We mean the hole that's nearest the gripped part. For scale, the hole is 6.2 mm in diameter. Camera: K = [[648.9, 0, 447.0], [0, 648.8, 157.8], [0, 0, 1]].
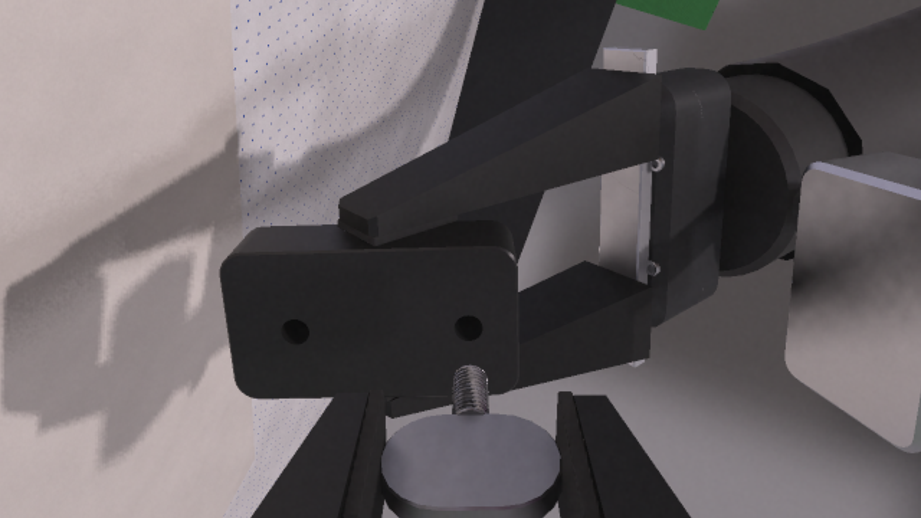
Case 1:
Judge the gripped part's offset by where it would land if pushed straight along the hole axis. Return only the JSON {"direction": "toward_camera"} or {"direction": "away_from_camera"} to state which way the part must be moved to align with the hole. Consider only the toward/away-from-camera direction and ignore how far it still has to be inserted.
{"direction": "away_from_camera"}
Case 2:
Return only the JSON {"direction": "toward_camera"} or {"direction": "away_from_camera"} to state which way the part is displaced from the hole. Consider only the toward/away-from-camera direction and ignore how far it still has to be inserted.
{"direction": "toward_camera"}
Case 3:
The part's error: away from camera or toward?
Toward the camera.
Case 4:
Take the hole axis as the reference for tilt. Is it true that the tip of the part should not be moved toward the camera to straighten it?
Yes
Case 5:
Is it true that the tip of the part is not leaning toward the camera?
No
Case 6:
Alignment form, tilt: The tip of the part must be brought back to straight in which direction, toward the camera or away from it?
The tip must be brought back 2.9° away from the camera.
